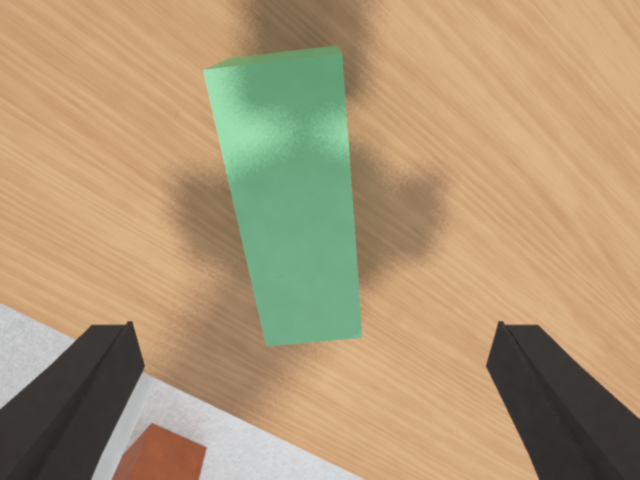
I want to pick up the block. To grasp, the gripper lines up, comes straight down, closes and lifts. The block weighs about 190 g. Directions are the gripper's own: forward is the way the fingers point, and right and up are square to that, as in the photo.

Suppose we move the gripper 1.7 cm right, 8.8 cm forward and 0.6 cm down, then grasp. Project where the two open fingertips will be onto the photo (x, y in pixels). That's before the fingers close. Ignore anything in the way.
(264, 204) and (448, 205)

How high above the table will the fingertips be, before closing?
2.3 cm

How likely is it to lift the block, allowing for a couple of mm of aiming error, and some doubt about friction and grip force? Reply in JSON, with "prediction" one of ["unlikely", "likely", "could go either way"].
{"prediction": "unlikely"}

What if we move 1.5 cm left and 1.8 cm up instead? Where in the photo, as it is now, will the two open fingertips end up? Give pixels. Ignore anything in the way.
(43, 275) and (435, 276)

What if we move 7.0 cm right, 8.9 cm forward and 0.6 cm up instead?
(394, 178) and (583, 178)

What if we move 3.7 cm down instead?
(169, 449) and (461, 448)

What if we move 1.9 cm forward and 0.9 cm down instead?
(173, 320) and (458, 320)
